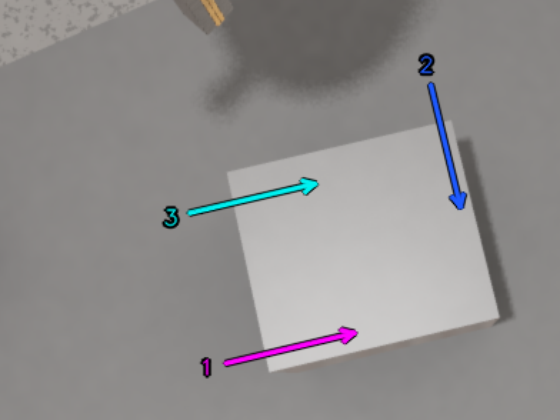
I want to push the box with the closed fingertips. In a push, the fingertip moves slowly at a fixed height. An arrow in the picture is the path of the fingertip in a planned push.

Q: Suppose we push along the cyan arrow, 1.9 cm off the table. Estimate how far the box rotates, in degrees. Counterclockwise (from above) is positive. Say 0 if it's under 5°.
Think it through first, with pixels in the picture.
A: The push goes from (189, 212) to (314, 183).
In the picture, it goes mostly right.
The center of mass is at (369, 256). Projected to the push's height, it's at (371, 260).
The push's line passes above the center of mass.
Pushing right, above the center of mass, turns it clockwise.
Answer: -22
